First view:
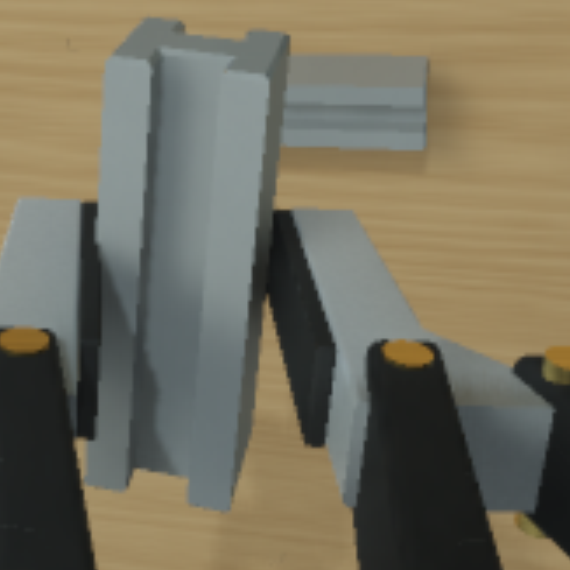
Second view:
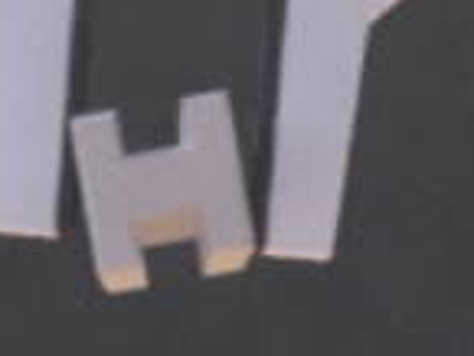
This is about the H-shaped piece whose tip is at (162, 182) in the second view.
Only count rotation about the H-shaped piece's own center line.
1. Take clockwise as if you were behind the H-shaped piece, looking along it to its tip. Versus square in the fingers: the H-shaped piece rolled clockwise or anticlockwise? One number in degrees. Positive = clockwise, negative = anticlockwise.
15
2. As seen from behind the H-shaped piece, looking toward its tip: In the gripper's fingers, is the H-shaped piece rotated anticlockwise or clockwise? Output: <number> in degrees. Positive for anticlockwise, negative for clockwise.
-15
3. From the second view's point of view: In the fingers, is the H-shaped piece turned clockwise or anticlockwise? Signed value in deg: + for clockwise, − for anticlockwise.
-15
